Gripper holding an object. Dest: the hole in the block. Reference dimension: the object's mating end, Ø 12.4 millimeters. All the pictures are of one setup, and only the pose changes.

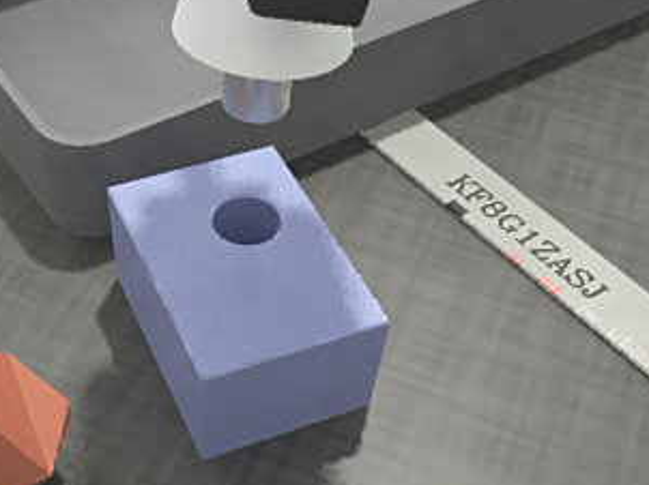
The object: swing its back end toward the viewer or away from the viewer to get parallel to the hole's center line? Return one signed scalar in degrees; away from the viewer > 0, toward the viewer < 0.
-6
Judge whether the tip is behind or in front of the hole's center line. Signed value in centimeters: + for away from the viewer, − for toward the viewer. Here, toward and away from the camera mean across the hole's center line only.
0.40

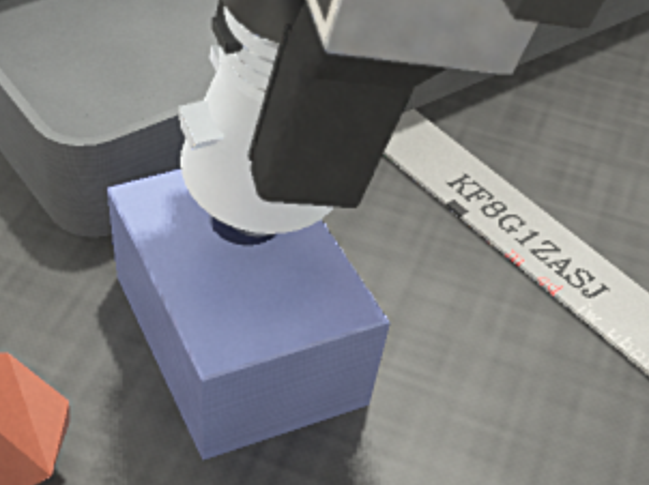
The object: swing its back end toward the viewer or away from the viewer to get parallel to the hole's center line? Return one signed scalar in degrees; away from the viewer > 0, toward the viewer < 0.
9
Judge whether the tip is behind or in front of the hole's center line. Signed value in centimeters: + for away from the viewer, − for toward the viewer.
0.04

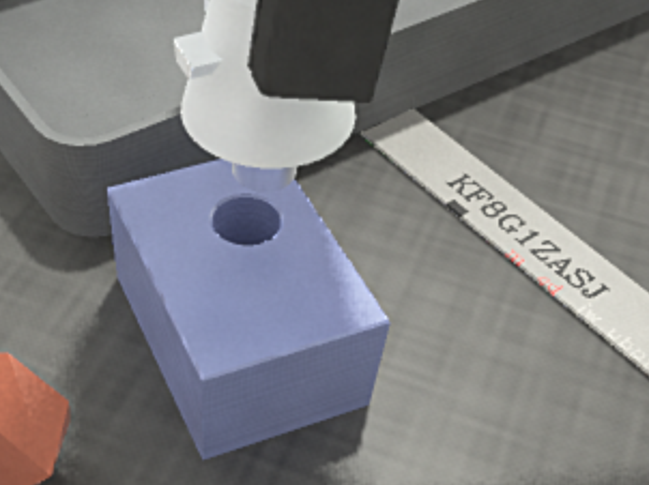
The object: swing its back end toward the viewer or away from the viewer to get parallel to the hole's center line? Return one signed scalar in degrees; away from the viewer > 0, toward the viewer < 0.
0
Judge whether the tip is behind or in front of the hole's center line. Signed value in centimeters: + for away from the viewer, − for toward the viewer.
0.03

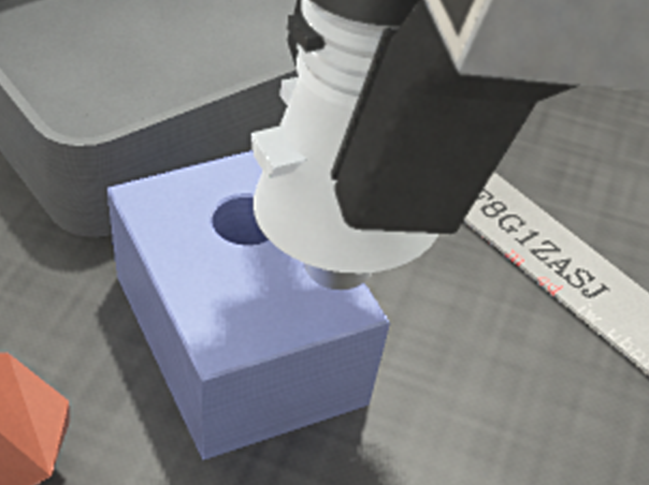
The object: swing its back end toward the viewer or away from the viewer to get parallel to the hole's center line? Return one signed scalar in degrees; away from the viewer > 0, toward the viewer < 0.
-1
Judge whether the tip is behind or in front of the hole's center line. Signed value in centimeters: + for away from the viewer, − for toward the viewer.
-2.26

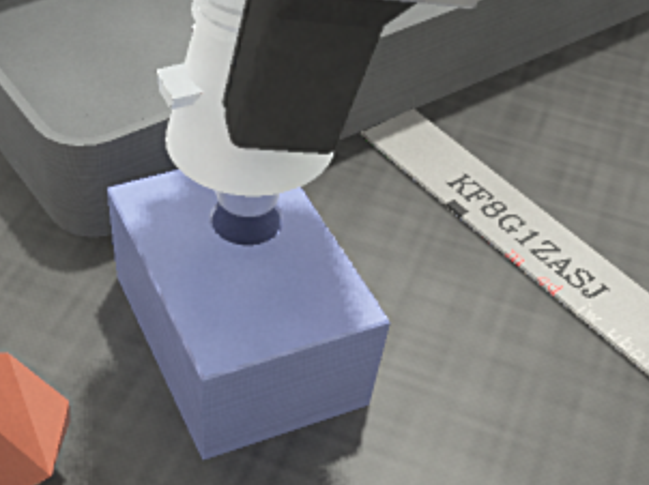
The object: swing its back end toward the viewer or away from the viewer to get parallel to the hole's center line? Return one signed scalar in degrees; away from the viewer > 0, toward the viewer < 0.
0
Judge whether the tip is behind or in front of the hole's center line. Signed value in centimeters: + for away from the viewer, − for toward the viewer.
0.00

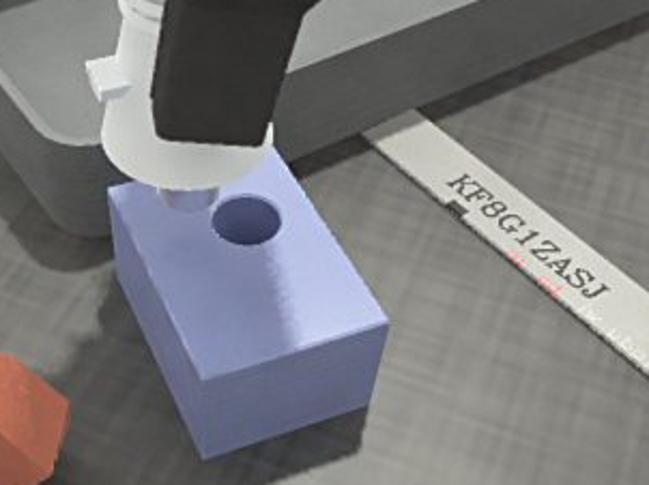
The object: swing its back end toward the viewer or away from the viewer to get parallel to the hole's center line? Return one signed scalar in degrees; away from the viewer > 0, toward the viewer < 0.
0
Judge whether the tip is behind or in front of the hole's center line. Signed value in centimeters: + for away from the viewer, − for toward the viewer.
-0.13

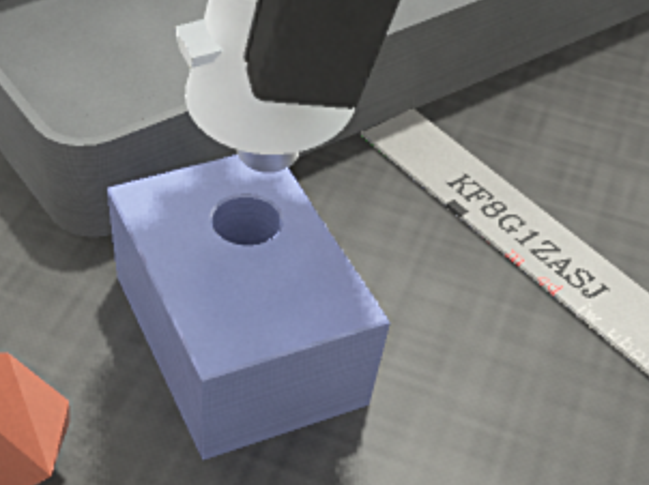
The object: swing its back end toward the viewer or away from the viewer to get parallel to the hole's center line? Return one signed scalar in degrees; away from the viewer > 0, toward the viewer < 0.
4
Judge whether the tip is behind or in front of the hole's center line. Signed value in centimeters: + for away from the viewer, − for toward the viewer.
0.67

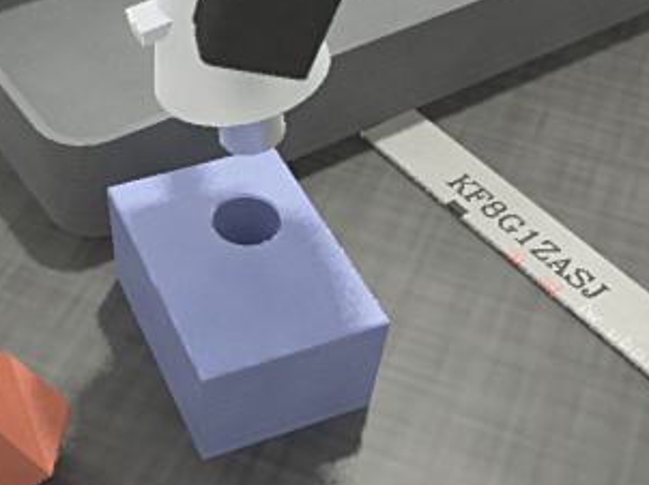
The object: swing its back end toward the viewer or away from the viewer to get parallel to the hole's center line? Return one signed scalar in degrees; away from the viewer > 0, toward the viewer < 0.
-1
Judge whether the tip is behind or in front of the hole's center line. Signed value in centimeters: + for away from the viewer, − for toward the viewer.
0.29
